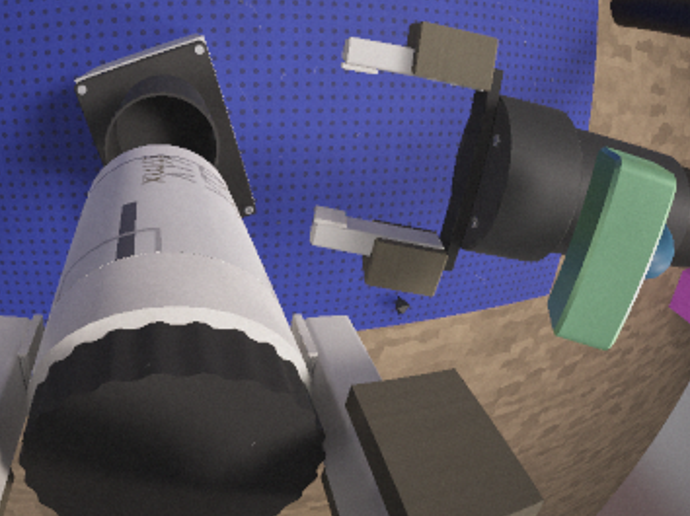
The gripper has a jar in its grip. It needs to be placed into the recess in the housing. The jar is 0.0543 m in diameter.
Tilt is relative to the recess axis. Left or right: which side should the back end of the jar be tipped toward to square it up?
Left
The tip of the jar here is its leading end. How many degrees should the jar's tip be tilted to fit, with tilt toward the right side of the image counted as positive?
2°
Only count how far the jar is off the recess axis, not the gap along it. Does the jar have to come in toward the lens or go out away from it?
in
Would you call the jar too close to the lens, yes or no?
No
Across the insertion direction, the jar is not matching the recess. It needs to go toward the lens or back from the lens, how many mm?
Toward the lens, 5 mm.
